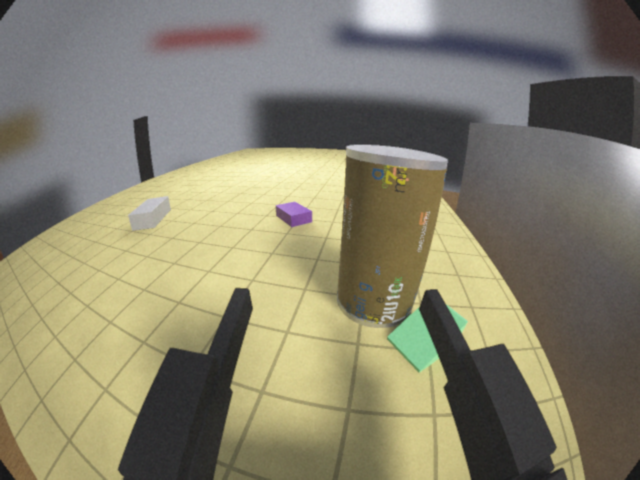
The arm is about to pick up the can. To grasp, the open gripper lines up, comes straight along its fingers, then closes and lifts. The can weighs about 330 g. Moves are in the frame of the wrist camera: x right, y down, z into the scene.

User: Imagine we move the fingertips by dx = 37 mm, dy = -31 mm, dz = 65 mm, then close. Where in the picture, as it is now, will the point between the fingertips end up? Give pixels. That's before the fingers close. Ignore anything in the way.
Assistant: [381, 235]

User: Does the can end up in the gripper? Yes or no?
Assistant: Yes
